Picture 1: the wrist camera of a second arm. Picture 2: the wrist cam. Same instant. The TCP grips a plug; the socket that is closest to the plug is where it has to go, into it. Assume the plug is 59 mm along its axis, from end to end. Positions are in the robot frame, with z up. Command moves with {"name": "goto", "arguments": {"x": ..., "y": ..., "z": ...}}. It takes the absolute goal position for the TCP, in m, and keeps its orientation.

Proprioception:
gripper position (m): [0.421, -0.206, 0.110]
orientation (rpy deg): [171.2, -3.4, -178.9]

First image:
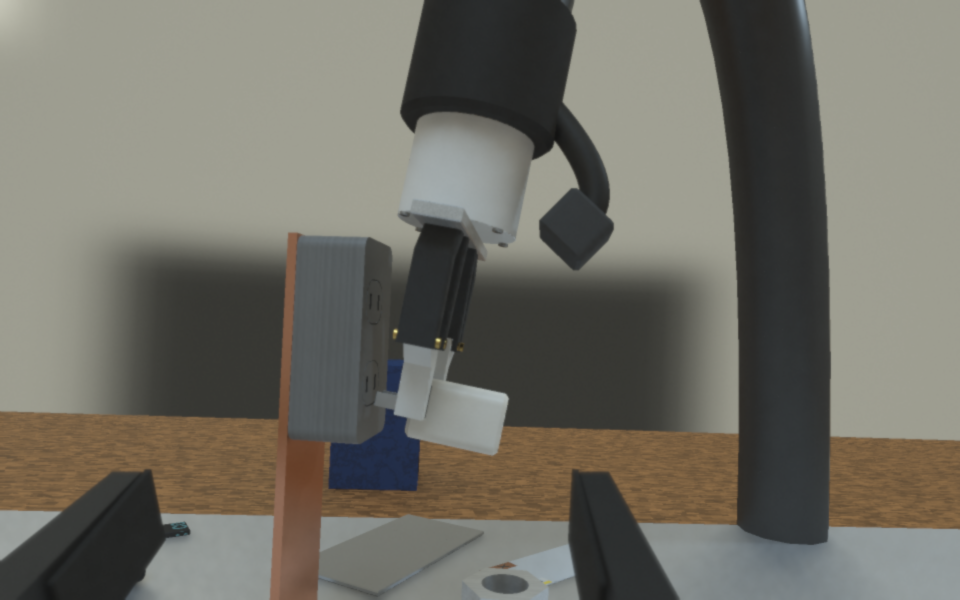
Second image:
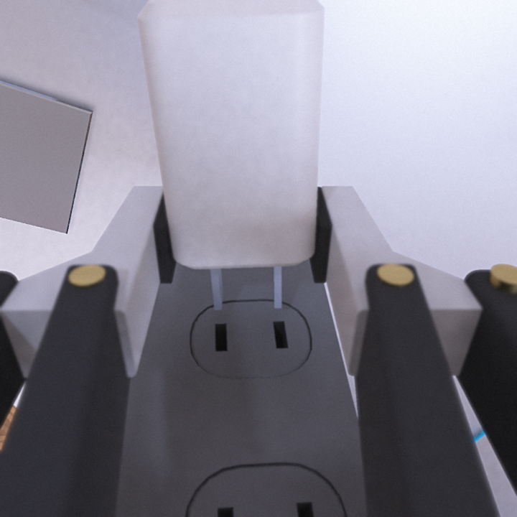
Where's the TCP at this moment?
[0.421, -0.206, 0.110]
